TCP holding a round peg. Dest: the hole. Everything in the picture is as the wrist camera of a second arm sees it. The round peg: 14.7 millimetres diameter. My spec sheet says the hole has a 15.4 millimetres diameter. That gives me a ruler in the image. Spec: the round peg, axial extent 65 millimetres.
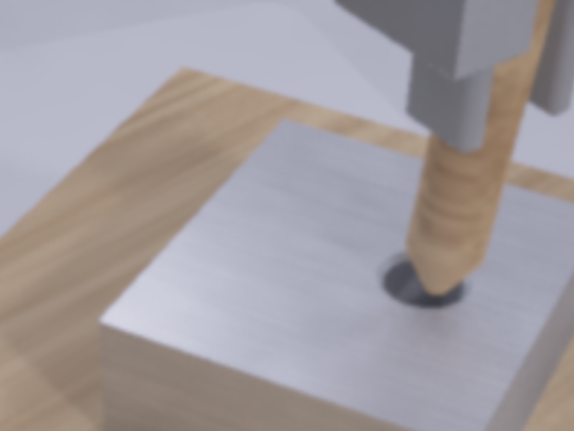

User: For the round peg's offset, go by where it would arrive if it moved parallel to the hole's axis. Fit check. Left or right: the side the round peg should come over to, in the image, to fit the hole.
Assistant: Left
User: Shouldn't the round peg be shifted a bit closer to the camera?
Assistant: No
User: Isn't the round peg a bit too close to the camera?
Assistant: Yes
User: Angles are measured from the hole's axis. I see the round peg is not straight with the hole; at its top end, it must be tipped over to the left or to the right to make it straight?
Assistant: It must be tipped to the left.
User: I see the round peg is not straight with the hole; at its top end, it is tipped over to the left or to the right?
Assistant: It is tipped to the right.
